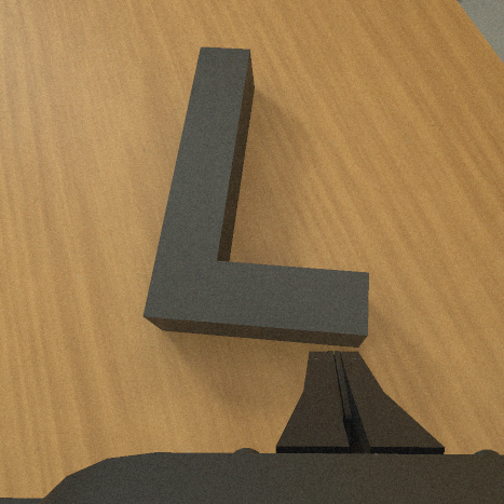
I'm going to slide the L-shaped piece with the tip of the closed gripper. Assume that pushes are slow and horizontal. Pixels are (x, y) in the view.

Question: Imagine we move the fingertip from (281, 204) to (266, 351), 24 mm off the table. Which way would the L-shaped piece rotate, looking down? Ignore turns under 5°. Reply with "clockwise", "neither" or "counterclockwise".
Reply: clockwise
